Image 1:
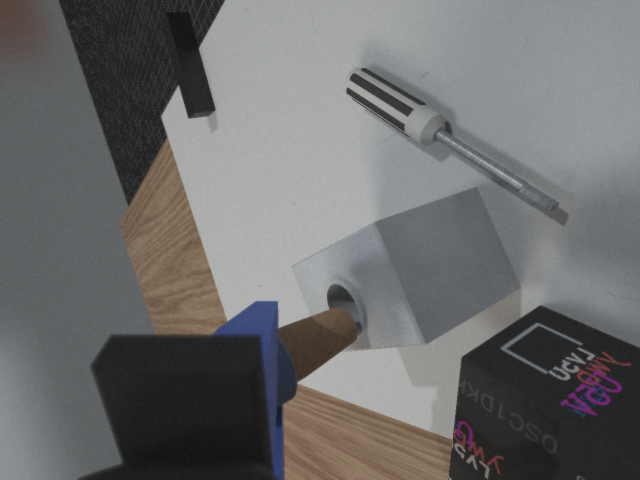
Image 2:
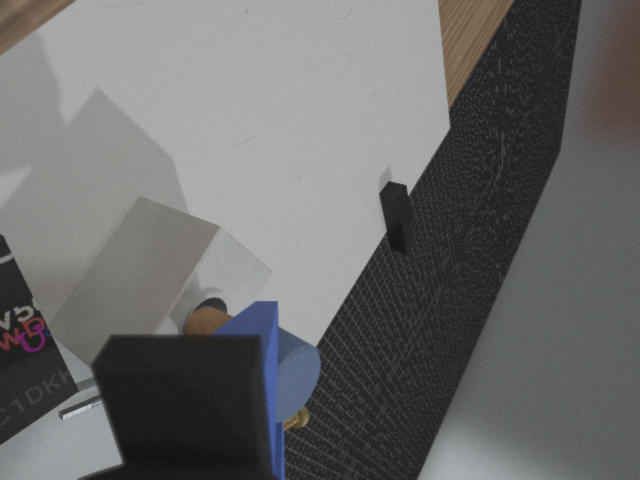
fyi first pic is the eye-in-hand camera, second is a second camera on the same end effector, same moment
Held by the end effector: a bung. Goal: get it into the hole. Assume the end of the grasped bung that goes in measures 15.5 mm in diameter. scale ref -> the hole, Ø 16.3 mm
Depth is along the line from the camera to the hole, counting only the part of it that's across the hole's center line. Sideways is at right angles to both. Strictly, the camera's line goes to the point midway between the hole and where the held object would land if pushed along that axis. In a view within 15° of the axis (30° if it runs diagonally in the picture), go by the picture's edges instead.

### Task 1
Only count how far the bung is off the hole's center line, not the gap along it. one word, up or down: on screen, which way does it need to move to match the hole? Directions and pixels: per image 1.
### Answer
up
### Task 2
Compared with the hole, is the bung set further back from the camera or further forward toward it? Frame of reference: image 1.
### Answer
Further forward
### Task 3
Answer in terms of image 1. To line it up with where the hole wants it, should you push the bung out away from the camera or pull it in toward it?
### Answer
Push out
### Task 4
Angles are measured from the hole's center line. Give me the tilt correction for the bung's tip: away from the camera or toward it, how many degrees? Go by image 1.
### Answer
Toward the camera, 2°
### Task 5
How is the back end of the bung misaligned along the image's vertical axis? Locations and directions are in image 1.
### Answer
Tilted down
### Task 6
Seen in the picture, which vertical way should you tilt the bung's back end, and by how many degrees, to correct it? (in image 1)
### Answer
Up, 2°
